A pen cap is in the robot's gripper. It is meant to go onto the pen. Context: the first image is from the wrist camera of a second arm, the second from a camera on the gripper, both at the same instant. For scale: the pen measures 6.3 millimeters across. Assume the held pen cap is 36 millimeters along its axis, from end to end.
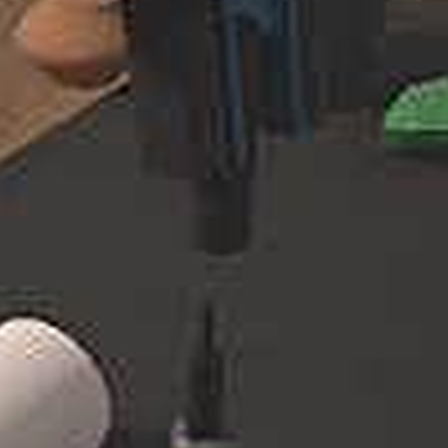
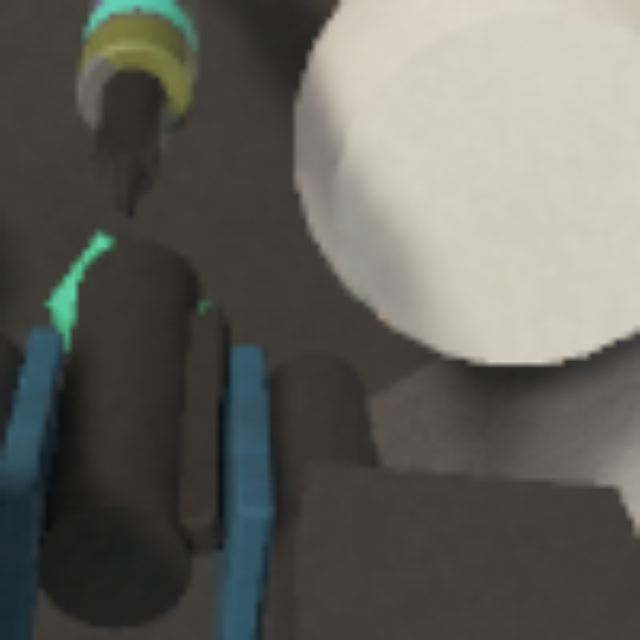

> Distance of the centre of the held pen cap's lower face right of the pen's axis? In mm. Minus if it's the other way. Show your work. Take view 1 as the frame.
Leading end at [220, 240], pen at [207, 302]
Gap along the axis ≈ 10.6 mm
Pushed straight on, it lands at [218, 298]
Its miss has a component of 11.1 px right
Scale that way ≈ 6.24 px/mm
Offset = 11.1 / 6.24 = 1.8 mm
Answer: +1.8

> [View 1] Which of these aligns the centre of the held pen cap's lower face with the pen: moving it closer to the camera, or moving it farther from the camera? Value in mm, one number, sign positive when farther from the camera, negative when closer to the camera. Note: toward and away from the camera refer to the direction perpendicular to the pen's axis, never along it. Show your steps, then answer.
View 1: leading end at [220, 240], pen at [207, 302]
View 2: leading end at [139, 293], pen at [119, 222]
Let g be the gap along the axis, d the offset away from view 1's camera, and s the offset to the right in view 1
s ≈ 1.8 mm
In view 1 it looks 9.7 mm out along the axis: 0.86 g + 0.51 d = 9.7
In view 2 it looks 5.2 mm out along the axis: 0.46 g - 0.59 d + 0.67 s = 5.2
Solving: g = 10.5 mm, d = 1.4 mm
Answer: -1.4
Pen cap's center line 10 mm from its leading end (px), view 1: [222, 183]
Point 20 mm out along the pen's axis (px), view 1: [210, 190]
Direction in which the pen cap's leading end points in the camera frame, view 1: [-0.06, 0.84, 0.54]
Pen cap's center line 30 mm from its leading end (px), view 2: [118, 516]
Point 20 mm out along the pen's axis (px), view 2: [105, 346]
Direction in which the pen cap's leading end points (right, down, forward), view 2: [-0.05, -0.54, 0.84]
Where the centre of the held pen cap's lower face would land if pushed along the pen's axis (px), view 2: [145, 230]
